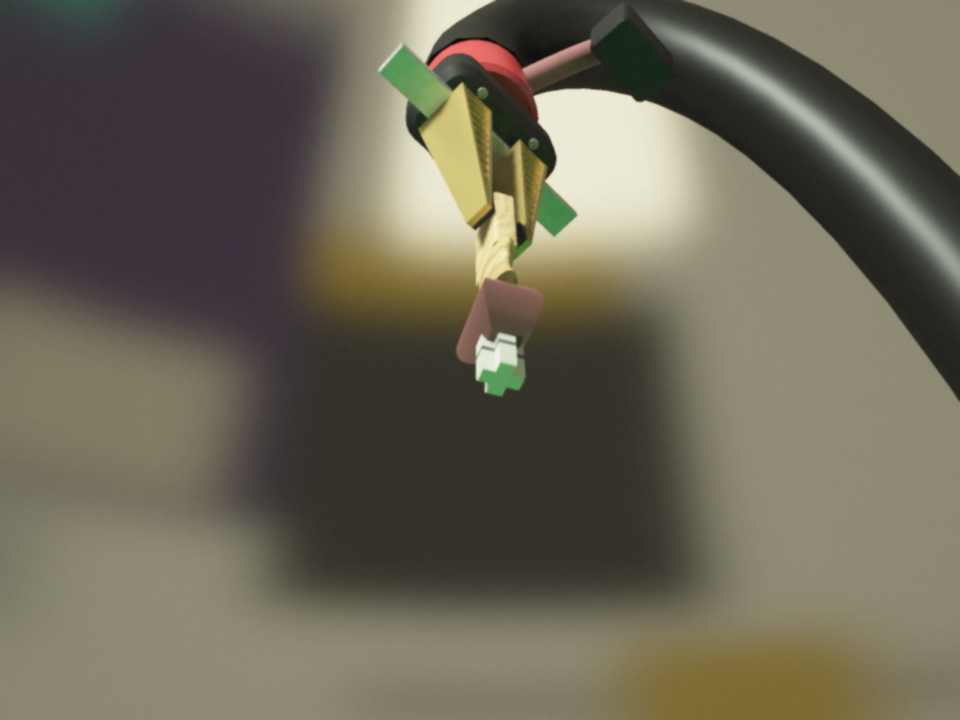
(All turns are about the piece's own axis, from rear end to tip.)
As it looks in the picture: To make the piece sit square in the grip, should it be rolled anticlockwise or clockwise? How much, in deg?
27° clockwise
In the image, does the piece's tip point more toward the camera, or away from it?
Toward
